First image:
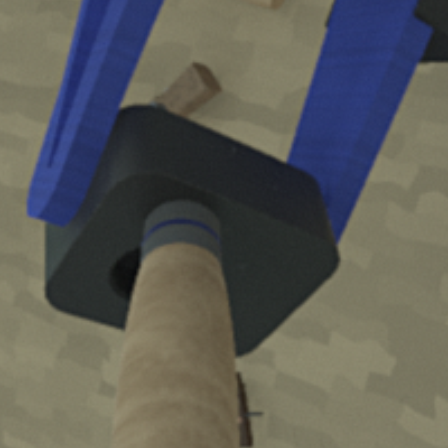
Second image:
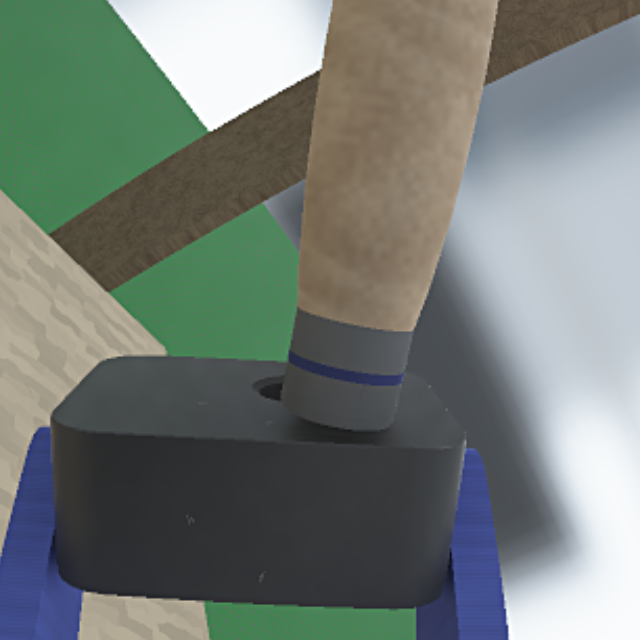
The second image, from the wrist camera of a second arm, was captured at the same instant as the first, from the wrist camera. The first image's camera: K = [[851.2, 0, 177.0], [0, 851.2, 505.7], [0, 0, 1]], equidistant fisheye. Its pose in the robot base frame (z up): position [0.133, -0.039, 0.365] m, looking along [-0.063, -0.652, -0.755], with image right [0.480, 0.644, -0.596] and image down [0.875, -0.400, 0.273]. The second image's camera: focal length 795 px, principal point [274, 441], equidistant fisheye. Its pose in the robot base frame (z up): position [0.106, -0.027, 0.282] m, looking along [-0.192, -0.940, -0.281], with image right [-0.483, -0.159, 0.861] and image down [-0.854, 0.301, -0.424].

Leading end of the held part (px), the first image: [182, 228]
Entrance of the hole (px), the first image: [152, 275]
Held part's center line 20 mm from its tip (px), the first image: [179, 332]
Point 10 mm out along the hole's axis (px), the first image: [156, 326]
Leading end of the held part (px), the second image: [336, 412]
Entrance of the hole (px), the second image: [313, 389]
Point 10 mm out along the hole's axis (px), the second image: [320, 297]
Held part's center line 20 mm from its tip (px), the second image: [378, 200]
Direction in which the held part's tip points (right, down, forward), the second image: [-0.17, 0.94, 0.30]
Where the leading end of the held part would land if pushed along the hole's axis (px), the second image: [335, 420]
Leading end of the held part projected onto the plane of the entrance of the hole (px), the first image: [182, 224]
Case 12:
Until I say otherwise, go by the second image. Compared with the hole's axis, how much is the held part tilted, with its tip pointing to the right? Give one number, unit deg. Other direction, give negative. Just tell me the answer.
-6.8
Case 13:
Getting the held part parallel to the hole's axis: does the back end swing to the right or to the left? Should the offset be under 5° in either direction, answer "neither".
Left
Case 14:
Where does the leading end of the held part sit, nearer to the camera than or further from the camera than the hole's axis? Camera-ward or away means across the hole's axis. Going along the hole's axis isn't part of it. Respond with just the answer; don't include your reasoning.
Nearer
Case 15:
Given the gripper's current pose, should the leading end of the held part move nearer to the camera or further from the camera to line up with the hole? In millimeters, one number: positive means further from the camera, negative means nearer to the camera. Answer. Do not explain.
11.0
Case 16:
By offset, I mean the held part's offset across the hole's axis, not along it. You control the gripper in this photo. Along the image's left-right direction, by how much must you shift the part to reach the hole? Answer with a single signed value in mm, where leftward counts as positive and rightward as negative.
+2.4 mm
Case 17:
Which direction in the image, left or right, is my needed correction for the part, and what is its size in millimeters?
Left, 2.4 mm
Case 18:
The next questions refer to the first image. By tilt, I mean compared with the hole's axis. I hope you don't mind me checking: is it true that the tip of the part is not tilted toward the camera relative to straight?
Yes
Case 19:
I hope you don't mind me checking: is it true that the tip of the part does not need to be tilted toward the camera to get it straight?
No
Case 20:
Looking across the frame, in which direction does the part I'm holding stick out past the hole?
To the right.
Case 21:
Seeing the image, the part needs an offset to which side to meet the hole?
The left
